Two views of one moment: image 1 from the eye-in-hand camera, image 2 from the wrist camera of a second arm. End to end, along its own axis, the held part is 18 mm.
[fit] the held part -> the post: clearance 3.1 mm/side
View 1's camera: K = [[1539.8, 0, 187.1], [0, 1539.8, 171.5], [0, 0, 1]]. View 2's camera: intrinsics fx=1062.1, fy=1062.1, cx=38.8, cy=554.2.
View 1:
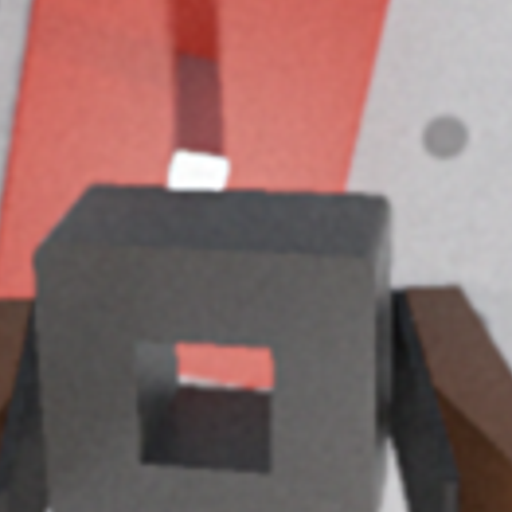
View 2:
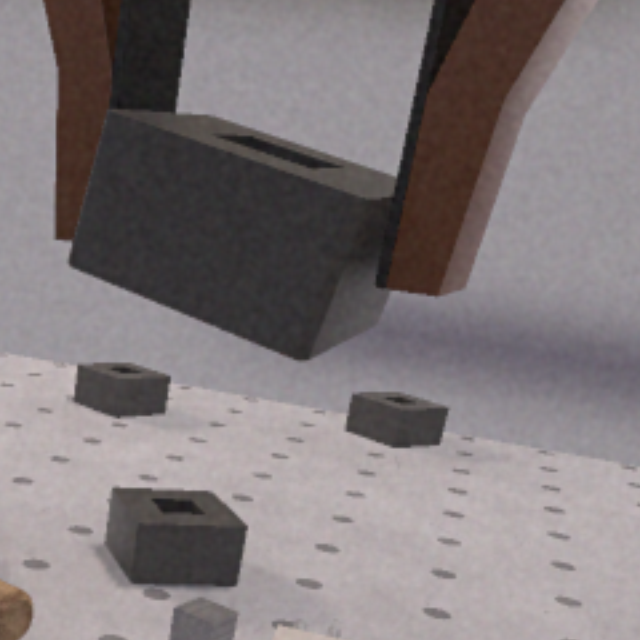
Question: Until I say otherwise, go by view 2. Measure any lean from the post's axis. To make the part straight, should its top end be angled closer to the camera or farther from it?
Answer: It should be angled farther from the camera.

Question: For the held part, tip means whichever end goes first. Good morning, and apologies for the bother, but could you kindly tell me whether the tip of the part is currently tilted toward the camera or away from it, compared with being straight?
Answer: Away

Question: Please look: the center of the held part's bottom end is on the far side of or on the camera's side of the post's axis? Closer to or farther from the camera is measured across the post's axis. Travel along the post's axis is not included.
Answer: Far side

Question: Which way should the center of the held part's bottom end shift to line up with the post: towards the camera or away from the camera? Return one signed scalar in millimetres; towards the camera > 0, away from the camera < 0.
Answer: 1.9

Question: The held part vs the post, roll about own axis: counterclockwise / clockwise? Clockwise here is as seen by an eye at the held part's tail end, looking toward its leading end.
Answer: Counterclockwise

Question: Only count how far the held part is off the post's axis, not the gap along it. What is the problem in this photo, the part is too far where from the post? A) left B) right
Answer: A

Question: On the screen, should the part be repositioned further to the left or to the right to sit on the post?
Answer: It should be repositioned further to the right.

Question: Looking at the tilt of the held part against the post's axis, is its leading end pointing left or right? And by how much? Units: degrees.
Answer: 9.9 degrees left

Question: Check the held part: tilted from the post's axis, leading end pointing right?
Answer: No

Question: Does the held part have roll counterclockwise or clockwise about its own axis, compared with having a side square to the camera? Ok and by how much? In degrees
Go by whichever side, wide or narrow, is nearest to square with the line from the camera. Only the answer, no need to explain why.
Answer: 18.3 degrees clockwise

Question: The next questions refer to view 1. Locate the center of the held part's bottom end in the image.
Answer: [237, 331]

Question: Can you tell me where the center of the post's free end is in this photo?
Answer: [196, 180]

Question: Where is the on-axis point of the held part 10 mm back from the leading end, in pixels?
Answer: [219, 372]

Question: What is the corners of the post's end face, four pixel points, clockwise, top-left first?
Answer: [177, 153], [225, 162], [216, 207], [168, 199]

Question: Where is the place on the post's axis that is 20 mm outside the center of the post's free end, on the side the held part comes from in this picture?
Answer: [197, 243]

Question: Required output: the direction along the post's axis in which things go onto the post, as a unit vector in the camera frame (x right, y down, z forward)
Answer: [0.01, -0.36, 0.93]

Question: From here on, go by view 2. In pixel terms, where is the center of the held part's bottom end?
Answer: [228, 296]

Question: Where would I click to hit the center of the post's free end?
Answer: [206, 609]

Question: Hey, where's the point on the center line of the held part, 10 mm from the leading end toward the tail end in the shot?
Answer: [256, 216]

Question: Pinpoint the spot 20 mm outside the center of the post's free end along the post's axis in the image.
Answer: [230, 469]

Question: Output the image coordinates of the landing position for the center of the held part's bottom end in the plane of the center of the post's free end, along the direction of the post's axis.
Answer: [180, 600]

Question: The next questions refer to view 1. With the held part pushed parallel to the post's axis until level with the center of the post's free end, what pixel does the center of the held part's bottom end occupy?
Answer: [229, 183]
